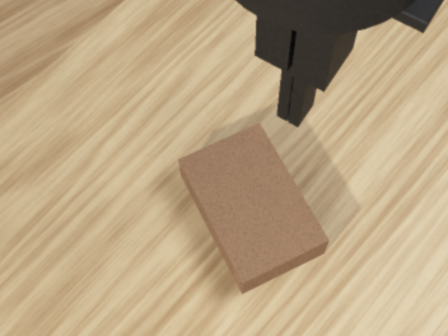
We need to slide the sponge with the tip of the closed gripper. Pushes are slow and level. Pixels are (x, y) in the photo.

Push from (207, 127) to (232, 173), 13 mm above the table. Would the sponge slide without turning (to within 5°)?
Yes
